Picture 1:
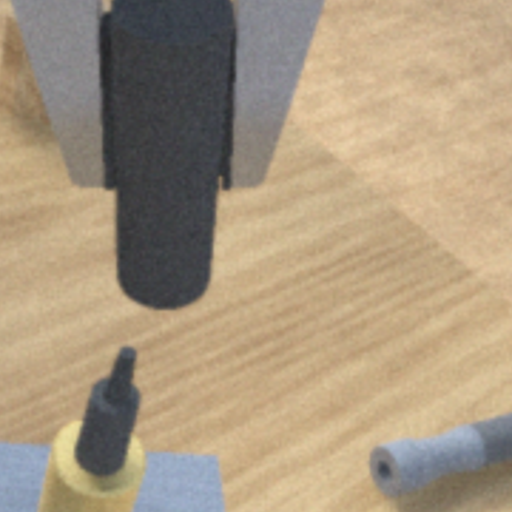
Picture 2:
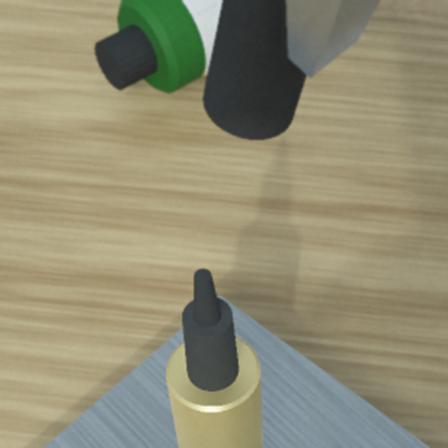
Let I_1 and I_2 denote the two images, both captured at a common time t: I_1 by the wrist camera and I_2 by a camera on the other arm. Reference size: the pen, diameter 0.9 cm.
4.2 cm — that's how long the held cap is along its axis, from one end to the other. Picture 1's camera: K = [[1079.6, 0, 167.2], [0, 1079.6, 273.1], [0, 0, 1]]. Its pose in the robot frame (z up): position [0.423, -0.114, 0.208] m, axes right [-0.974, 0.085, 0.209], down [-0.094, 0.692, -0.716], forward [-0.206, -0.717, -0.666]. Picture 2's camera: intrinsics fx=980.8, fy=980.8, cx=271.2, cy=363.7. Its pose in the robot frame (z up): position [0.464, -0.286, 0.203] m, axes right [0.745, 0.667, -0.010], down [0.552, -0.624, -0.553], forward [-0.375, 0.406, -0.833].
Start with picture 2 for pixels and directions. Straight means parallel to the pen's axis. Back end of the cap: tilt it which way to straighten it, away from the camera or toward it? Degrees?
Away from the camera, 4°
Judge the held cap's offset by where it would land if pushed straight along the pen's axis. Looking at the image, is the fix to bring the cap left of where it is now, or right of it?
The fix is to bring it left.
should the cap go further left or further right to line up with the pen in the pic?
further left
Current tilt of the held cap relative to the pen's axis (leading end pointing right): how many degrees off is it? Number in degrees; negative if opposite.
-12
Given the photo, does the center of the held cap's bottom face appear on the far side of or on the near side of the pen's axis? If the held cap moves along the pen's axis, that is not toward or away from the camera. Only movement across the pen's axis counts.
Far side
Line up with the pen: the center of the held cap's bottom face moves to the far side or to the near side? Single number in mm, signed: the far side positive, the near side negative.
-6.4
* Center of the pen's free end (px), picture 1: (128, 352)
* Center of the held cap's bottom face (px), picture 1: (163, 274)
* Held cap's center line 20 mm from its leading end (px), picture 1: (167, 162)
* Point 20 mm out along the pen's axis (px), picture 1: (154, 257)
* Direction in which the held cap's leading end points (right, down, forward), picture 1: [-0.02, 0.64, 0.76]
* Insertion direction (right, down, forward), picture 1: [-0.21, 0.72, 0.67]
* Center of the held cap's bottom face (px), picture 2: (248, 106)
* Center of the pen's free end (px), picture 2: (202, 275)
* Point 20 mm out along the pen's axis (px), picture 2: (192, 180)
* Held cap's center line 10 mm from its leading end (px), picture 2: (263, 48)
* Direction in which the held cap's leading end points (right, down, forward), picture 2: [-0.20, 0.50, 0.84]
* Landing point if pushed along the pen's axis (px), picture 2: (253, 239)
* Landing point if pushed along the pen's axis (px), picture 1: (126, 404)
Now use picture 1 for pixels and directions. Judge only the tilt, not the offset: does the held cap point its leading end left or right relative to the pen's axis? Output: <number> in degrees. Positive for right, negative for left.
9
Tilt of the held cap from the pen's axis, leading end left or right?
Right
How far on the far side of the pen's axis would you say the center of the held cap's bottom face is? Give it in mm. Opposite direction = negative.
-10.1
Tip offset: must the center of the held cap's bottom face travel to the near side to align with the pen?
No
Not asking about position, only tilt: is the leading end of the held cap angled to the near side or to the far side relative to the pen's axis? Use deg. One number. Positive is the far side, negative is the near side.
9
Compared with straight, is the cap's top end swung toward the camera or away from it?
The top end is swung toward the camera.
